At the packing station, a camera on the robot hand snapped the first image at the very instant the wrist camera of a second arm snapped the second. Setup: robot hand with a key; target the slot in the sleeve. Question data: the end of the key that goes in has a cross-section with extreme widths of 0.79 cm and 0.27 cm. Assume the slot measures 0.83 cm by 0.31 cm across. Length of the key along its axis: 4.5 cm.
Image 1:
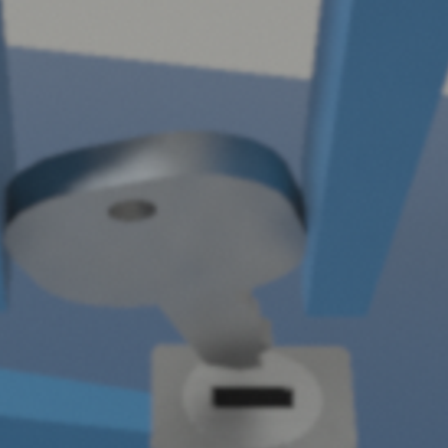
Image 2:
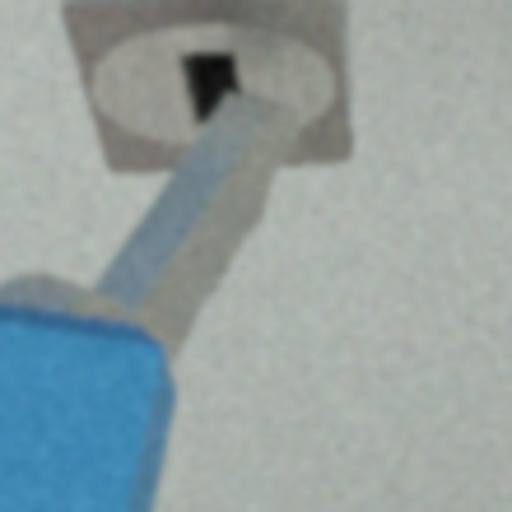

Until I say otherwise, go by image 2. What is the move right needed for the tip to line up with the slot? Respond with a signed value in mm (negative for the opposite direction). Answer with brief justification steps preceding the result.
Tip at (275, 117), slot at (213, 87)
Gap along the axis ≈ 2.3 mm
Pushed straight in, it lands at (275, 82)
Its miss has a component of 61.2 px right
Scale that way ≈ 17.55 px/mm
Offset = 61.2 / 17.55 = 3.5 mm
=> -3.5

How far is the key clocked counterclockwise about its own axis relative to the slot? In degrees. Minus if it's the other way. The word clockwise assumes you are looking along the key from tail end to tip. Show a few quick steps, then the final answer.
Across its tip, its midline runs from (253, 111) to (297, 124)
Matched to the slot, that would run from (253, 111) to (297, 124)
So it's rolled about 0°
=> 0

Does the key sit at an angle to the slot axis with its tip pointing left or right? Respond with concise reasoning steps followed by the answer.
Tip at (275, 117)
10 mm back along its center line: (196, 234)
If it were straight, that would be at (277, 277)
The difference has a component of 80.6 px left
At about 18.36 px/mm, that's 80.6 / 18.36 = 4.4 mm
Its tail end leans asin(4.4 / 10) = 26° that way, so its tip points right
=> right

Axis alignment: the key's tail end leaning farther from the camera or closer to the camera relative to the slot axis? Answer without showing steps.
closer

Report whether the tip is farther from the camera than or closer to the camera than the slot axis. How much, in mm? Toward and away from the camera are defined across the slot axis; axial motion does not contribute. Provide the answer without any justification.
closer, 0.5 mm
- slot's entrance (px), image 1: (252, 397)
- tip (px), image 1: (250, 356)
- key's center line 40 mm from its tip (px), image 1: (130, 188)
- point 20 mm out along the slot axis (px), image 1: (264, 243)
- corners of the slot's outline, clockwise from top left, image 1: (210, 385), (293, 387), (294, 409), (211, 408)
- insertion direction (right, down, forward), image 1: [0.00, 0.64, 0.77]
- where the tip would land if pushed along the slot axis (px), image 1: (249, 372)

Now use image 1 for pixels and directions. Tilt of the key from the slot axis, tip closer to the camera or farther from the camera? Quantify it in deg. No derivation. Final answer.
farther, 27°

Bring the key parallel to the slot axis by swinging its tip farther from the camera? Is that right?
no
